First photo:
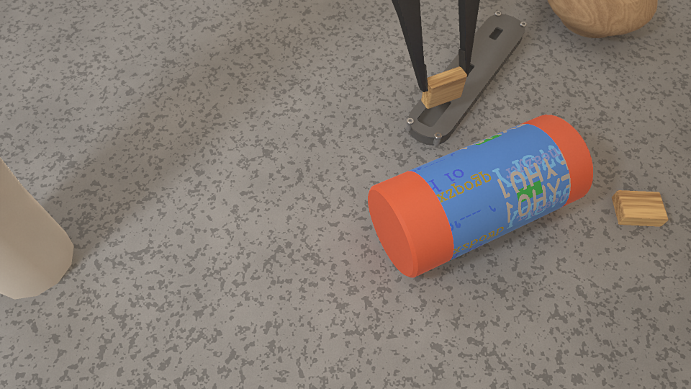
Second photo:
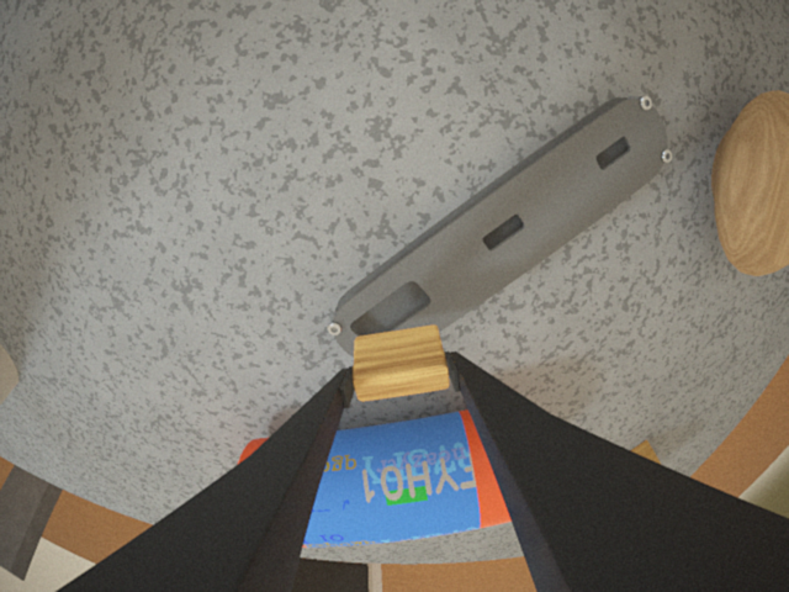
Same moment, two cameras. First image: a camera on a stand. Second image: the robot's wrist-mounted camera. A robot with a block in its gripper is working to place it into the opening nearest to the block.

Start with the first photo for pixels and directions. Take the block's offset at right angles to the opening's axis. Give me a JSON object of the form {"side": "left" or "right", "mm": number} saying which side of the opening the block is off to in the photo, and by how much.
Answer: {"side": "right", "mm": 3.0}
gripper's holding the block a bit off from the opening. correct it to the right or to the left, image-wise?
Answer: to the left
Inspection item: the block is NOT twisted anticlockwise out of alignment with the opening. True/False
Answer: True
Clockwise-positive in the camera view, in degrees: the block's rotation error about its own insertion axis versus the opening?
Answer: 30°
